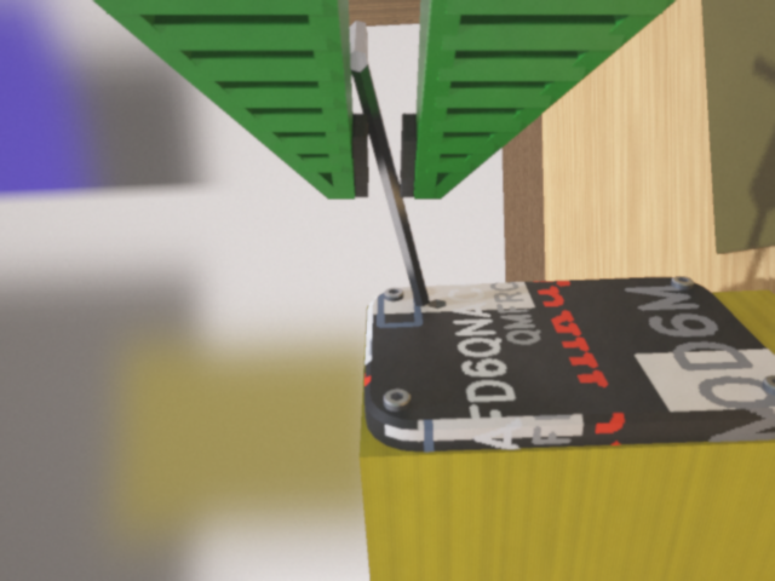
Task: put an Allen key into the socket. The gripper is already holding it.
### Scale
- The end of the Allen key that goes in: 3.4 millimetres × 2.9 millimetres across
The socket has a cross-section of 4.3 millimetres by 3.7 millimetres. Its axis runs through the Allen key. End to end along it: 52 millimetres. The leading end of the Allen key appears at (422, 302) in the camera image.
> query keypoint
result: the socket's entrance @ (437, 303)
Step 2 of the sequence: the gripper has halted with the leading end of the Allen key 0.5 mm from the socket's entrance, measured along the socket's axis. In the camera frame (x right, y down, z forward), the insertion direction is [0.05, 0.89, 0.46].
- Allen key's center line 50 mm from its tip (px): (357, 57)
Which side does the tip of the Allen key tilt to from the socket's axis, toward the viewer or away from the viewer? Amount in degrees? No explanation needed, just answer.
away, 9 degrees
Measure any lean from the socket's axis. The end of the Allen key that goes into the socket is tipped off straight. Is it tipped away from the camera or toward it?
away
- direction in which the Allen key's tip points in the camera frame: [0.24, 0.78, 0.57]
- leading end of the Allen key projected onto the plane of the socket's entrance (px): (422, 304)
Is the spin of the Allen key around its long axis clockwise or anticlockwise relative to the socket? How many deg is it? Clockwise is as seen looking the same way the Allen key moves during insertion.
Unclear from this view: somewhere between 11 degrees clockwise and 23 degrees anticlockwise. I'd look again from closer, or from another side.
